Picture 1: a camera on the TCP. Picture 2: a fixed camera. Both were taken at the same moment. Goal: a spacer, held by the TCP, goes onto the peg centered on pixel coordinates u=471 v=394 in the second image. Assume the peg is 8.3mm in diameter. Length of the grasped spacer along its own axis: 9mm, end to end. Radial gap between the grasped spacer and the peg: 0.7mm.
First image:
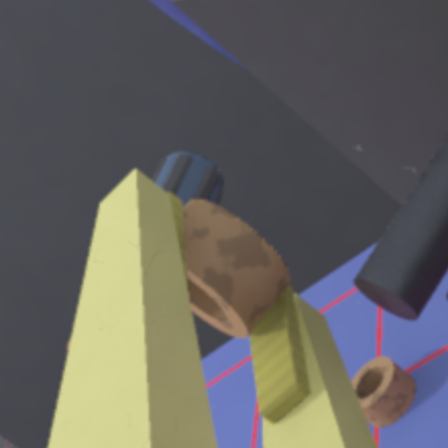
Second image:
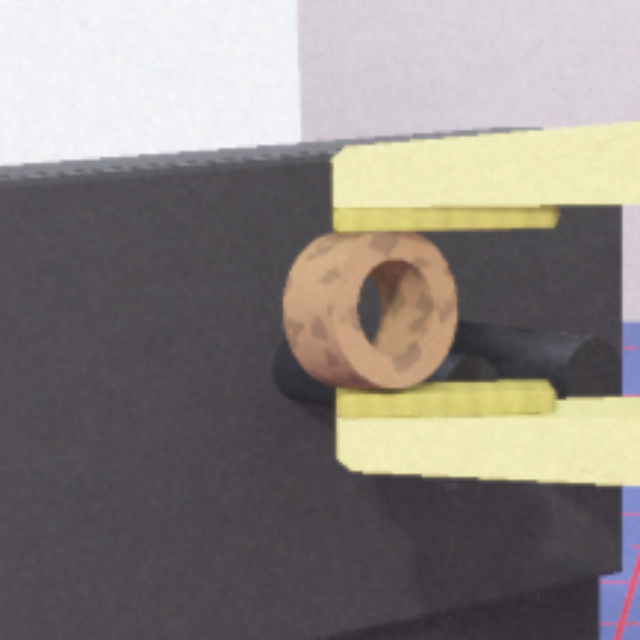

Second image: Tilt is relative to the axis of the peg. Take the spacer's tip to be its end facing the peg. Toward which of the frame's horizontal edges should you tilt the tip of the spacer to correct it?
Toward the top edge
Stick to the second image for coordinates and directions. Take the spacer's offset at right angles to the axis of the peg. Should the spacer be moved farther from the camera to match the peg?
Yes
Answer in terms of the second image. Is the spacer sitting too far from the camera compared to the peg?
No
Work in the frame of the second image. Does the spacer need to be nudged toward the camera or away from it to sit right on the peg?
Away from it
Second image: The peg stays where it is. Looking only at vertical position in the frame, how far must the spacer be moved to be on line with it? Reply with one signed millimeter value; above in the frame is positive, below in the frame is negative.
-6.7 mm
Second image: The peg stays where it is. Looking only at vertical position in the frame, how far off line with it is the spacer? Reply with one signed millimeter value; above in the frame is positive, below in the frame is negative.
+6.7 mm
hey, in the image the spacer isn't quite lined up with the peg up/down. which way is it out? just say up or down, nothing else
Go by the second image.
up
